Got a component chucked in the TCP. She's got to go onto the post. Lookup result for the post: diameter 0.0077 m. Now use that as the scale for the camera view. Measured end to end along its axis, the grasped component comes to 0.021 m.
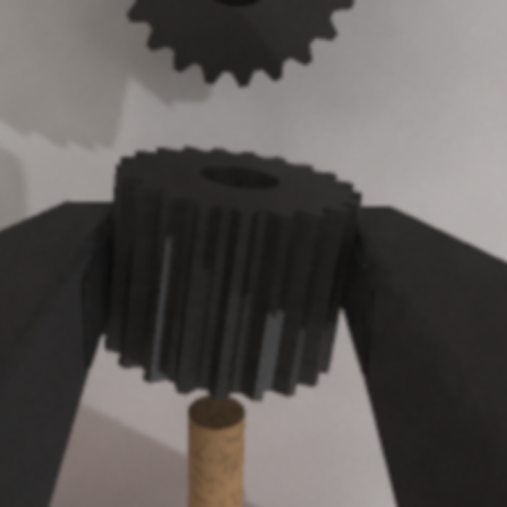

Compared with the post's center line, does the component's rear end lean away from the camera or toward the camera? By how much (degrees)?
away, 5°
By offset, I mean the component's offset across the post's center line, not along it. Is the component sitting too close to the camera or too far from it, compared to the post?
Too close
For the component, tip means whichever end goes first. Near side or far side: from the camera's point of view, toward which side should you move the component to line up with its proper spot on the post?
Far side
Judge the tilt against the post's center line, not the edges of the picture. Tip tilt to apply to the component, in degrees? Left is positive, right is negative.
-7°
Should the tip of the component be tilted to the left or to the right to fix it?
The tip should be tilted to the right.
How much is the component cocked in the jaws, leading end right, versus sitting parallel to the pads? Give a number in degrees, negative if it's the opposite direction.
-6
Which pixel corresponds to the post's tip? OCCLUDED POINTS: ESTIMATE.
(216, 411)
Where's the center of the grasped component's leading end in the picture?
(216, 341)
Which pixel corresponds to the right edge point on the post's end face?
(245, 411)
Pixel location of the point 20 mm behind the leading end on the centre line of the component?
(237, 188)
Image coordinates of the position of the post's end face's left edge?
(187, 411)
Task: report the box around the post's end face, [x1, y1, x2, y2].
[187, 394, 245, 429]
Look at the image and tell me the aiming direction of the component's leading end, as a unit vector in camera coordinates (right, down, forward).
[-0.12, 0.94, 0.32]
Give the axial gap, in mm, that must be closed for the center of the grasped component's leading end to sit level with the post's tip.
11.9 mm
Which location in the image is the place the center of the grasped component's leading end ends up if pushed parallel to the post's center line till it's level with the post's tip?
(215, 418)
